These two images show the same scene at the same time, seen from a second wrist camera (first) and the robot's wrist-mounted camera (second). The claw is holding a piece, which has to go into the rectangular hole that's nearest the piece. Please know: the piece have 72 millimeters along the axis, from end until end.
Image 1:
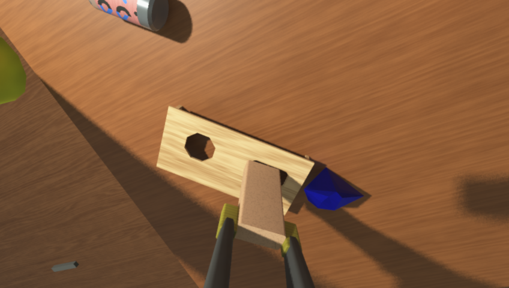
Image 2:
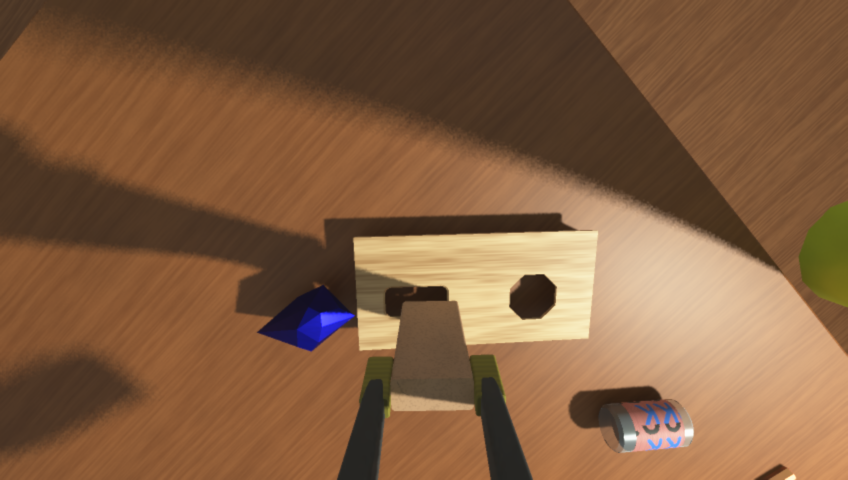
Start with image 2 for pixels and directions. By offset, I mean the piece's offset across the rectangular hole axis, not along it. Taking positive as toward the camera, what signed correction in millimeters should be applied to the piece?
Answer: +5.5 mm
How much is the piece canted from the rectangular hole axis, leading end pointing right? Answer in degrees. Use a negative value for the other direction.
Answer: 5
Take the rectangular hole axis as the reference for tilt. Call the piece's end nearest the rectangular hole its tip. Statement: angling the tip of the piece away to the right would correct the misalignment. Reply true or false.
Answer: false
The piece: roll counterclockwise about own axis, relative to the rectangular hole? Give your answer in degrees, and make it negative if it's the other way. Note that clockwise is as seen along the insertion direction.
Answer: 1
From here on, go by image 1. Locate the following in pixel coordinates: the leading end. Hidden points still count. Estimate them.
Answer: (261, 170)
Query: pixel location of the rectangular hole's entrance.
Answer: (267, 174)
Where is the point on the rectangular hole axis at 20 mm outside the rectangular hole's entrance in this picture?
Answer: (265, 187)
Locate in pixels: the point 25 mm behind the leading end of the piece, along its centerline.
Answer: (261, 188)
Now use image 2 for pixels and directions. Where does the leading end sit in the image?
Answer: (430, 312)
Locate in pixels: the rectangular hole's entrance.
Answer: (416, 302)
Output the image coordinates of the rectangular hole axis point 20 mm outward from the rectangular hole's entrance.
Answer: (419, 317)
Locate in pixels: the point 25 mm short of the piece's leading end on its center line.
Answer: (430, 334)
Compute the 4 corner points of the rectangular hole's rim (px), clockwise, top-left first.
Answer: (384, 288), (447, 286), (447, 315), (385, 318)
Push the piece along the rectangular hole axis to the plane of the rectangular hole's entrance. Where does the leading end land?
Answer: (429, 308)
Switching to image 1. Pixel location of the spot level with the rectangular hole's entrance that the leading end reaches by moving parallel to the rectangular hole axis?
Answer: (262, 167)
